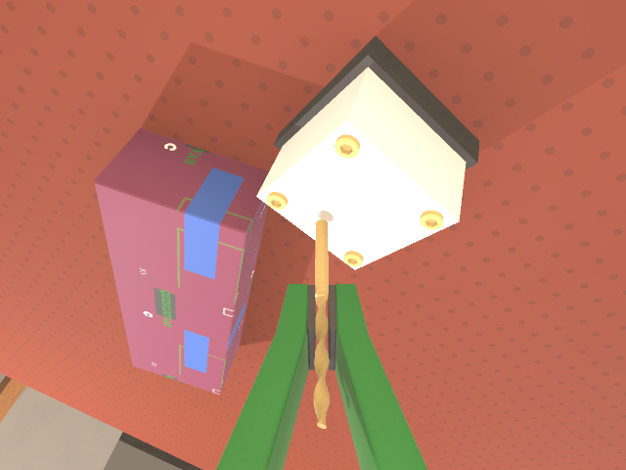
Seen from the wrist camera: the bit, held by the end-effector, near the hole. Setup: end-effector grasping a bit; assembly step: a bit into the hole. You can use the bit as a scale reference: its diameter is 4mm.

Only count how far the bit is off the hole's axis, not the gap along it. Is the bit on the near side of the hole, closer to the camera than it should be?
Yes
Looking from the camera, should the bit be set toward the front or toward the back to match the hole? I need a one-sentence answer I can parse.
It should be set toward the back.
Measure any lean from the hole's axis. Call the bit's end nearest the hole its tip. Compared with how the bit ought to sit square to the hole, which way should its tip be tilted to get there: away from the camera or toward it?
Toward it
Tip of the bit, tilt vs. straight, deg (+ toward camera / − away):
-6°
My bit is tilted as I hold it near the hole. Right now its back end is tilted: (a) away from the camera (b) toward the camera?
b
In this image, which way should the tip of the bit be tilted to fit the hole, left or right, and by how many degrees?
Right, 15 degrees
